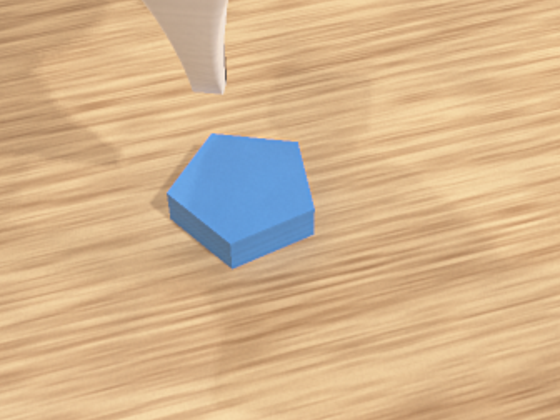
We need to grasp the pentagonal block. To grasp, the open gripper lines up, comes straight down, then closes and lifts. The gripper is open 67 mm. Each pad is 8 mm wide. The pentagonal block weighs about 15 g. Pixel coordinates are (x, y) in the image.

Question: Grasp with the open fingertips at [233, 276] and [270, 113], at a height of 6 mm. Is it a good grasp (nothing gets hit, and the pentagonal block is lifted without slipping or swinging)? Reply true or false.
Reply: true
